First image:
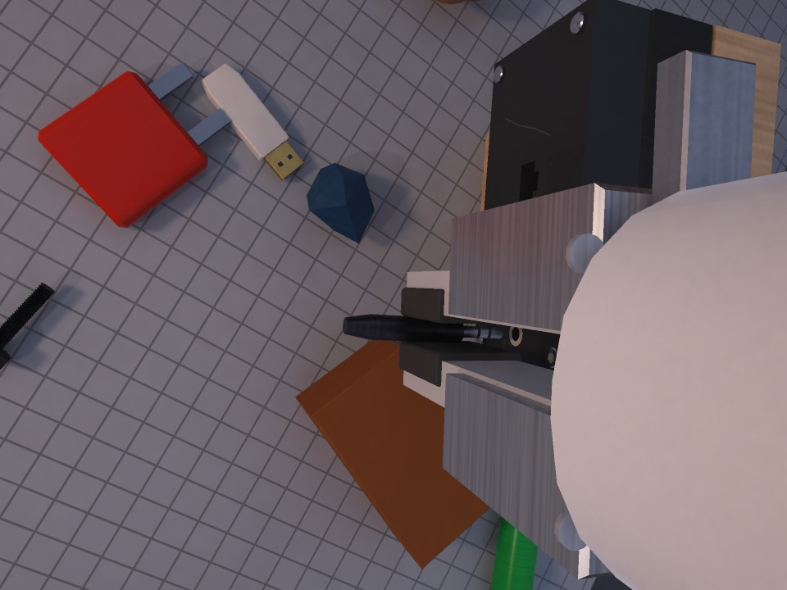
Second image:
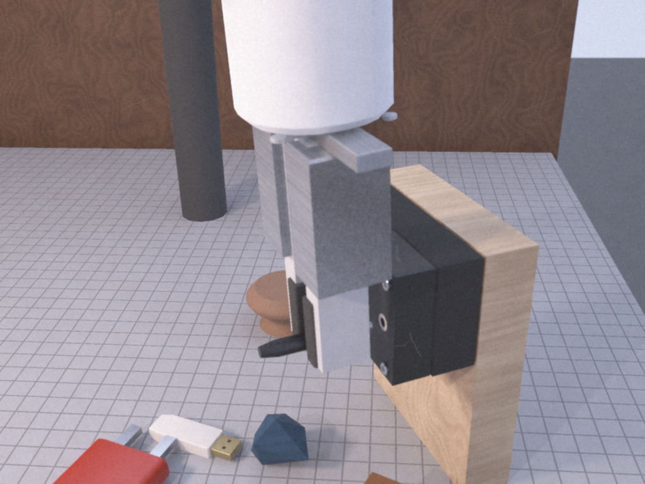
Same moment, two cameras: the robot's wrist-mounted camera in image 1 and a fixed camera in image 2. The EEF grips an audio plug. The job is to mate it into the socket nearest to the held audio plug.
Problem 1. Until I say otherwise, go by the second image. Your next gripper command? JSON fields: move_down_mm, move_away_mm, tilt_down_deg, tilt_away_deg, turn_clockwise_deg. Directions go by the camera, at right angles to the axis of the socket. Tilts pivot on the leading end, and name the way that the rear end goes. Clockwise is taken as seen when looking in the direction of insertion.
{"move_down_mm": 0.0, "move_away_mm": 0.0, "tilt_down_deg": 0, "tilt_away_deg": 0, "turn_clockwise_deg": 0}
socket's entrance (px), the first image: (515, 333)
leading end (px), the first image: (501, 333)
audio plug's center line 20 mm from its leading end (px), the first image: (439, 330)
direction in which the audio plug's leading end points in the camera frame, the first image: [0.94, 0.07, 0.34]
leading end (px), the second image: (371, 325)
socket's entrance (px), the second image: (382, 322)
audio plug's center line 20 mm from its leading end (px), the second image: (326, 336)
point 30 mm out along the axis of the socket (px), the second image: (314, 339)
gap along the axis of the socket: 5 mm
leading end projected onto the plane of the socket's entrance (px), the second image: (382, 322)
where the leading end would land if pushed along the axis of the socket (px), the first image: (515, 334)
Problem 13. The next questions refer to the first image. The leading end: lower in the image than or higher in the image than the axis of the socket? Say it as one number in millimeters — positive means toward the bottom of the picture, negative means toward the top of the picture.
0
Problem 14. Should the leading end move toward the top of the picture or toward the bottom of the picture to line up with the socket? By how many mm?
0 mm
